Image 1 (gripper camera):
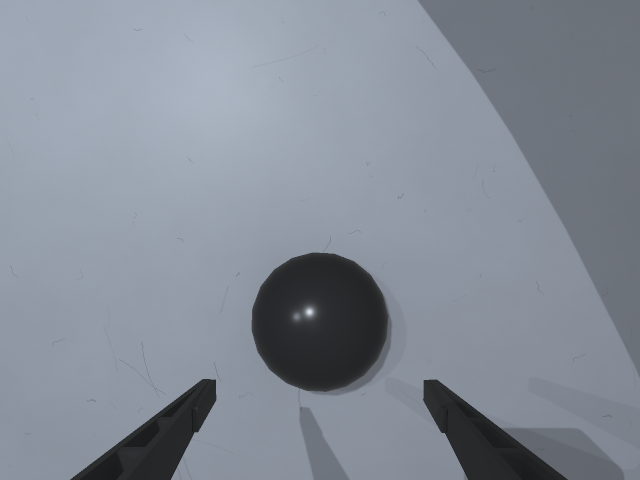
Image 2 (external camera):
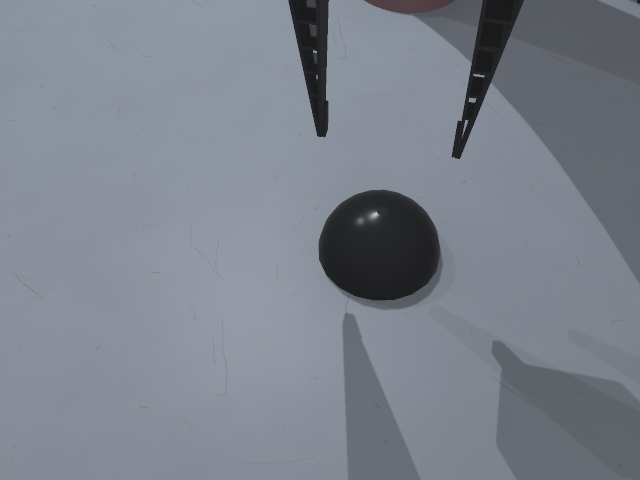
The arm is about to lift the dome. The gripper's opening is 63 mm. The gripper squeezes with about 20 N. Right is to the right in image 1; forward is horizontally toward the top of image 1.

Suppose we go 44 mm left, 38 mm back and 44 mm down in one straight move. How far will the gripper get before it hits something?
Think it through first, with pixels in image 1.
Path of the gripper's tip: (319, 389) to (215, 433)
Height above the table: 87 mm to 43 mm
Nothing is in the way.
Answer: All the way
